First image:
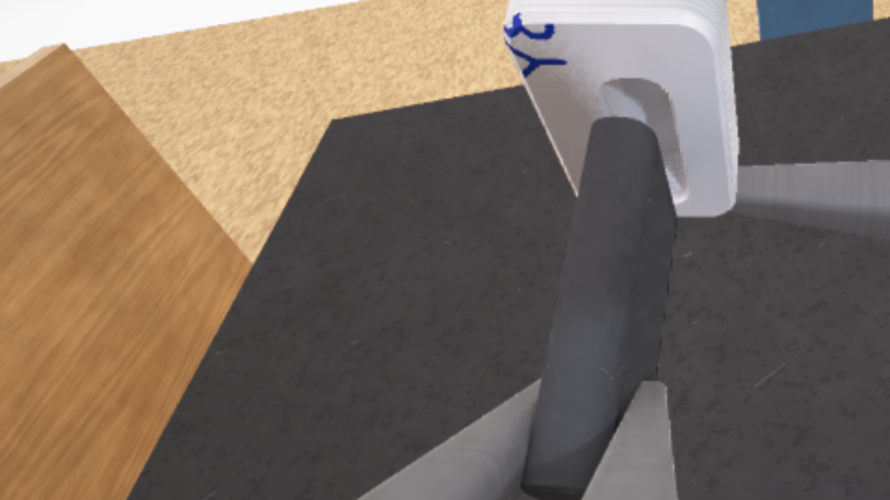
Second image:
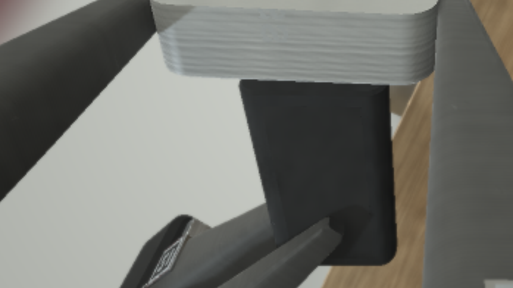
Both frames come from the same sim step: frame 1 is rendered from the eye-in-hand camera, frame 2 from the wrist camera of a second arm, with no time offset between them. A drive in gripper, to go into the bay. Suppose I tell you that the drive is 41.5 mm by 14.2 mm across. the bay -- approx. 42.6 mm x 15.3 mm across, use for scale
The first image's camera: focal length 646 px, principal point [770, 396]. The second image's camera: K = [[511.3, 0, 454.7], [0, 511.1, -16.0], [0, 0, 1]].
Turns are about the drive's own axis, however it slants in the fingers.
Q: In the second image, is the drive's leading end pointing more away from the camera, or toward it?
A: toward
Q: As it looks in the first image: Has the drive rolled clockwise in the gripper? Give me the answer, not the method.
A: no
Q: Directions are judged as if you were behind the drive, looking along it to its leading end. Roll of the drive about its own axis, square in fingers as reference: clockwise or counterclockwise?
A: counterclockwise
